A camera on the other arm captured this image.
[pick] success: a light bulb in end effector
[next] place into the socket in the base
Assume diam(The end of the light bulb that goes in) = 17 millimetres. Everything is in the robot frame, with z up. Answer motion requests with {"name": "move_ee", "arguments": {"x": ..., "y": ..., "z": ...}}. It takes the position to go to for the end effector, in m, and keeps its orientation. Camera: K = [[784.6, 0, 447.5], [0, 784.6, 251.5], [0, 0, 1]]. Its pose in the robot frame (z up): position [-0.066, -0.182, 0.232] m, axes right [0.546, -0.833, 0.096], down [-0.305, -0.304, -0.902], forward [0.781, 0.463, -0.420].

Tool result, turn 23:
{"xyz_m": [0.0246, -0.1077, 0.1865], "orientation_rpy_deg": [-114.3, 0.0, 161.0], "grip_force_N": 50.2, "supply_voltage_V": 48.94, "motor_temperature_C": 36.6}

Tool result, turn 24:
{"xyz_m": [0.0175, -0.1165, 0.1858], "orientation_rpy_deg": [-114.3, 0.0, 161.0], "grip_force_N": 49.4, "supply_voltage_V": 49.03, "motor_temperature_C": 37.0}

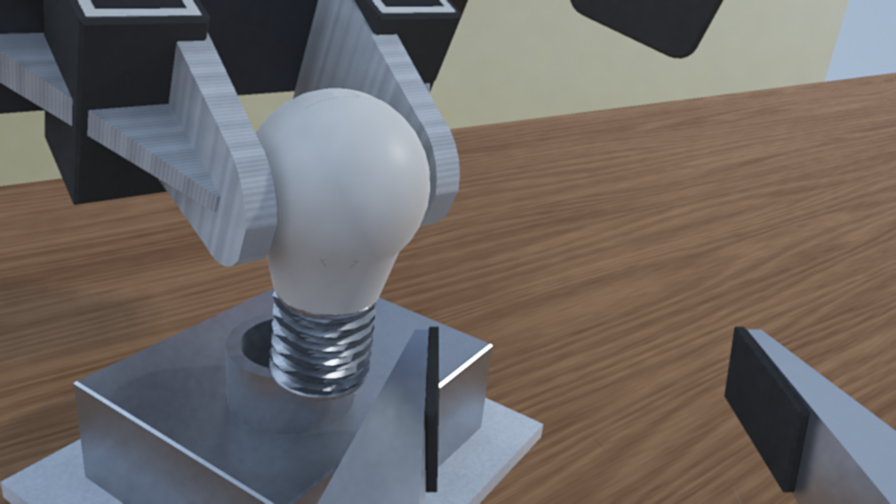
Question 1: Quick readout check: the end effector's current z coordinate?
0.1858
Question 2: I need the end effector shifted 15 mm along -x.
{"name": "move_ee", "arguments": {"x": 0.0025, "y": -0.1165, "z": 0.1858}}
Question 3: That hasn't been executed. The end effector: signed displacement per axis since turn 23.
[-0.0071, -0.0088, -0.0007]
